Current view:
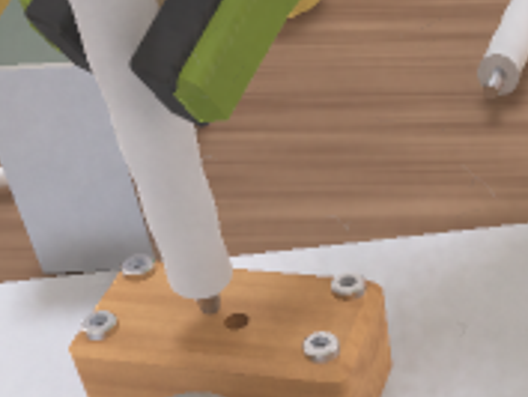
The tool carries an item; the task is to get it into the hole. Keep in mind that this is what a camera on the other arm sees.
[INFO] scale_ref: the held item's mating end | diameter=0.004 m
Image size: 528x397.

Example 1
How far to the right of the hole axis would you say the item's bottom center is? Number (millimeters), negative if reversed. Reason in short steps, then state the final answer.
Bottom at [210, 305], hole at [236, 321]
Gap along the axis ≈ 1.7 mm
Pushed straight in, it lands at [212, 313]
Its miss has a component of 21.2 px left
Scale that way ≈ 5.72 px/mm
Offset = 21.2 / 5.72 = 3.7 mm
Answer: -3.7

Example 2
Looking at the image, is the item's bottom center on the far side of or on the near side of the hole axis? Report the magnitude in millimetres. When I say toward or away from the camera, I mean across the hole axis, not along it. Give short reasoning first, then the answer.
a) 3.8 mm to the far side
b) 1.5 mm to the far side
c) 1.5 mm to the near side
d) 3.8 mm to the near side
Bottom at [210, 305], hole at [236, 321]
Gap along the axis ≈ 1.7 mm
Pushed straight in, it lands at [212, 313]
Its miss has a component of 12.9 px to the far side
Scale that way ≈ 3.42 px/mm
Offset = 12.9 / 3.42 = 3.8 mm
Answer: a

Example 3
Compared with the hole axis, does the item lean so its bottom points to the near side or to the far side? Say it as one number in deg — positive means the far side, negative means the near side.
+16
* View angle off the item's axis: 38°
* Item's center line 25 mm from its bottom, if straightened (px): [177, 180]
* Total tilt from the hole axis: 17°
